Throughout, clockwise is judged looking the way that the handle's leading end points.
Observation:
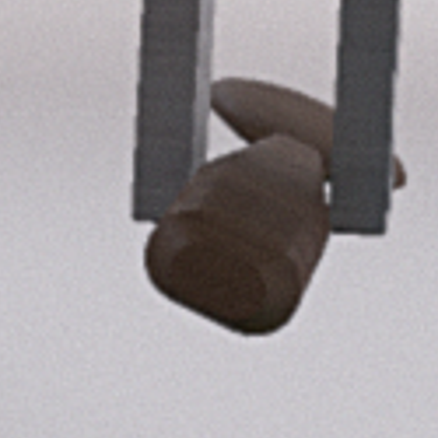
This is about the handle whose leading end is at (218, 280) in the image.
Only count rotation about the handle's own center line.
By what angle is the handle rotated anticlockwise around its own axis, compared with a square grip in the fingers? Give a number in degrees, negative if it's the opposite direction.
23
